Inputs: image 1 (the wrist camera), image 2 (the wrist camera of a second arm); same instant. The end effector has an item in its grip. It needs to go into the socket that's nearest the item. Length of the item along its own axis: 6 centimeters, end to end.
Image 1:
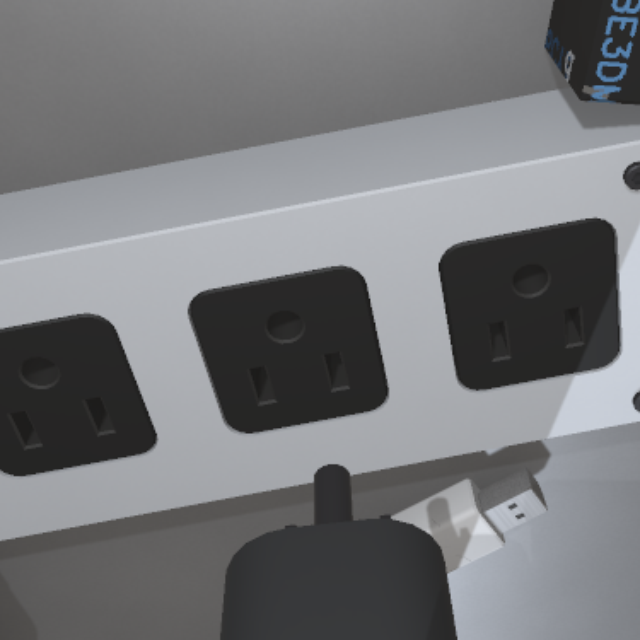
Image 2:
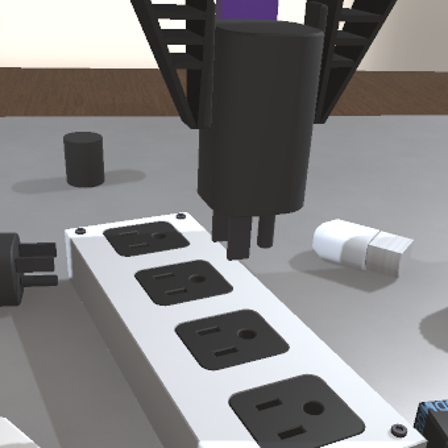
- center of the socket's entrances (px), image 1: (292, 355)
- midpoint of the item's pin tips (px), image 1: (336, 507)
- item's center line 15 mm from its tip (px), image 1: (340, 600)
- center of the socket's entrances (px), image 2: (230, 337)
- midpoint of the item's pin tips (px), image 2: (246, 248)
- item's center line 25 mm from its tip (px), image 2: (252, 164)
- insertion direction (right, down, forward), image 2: [-0.05, 0.86, 0.51]
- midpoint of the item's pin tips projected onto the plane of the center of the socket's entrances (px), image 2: (239, 346)
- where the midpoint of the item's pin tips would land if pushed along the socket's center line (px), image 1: (327, 347)

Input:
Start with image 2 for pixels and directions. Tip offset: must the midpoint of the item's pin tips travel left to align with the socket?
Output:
yes

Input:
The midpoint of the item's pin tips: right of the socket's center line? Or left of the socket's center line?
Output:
right

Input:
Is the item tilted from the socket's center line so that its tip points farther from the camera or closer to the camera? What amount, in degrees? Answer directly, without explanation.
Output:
1° closer

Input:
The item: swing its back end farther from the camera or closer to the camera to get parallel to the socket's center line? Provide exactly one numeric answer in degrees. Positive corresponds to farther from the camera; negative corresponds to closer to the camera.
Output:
-1

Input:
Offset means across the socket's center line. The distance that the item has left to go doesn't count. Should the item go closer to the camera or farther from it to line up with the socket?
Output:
Farther

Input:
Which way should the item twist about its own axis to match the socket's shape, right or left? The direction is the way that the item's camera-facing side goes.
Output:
right

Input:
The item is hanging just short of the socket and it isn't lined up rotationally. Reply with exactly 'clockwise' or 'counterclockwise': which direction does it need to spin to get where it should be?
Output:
counterclockwise

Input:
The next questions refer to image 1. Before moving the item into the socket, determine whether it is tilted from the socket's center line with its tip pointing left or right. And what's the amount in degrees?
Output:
1° right

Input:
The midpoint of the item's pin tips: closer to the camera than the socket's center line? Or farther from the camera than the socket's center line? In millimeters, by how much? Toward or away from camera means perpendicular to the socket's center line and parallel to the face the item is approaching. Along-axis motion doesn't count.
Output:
1.2 mm closer

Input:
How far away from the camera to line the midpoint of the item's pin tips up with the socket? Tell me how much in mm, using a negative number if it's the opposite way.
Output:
1.2
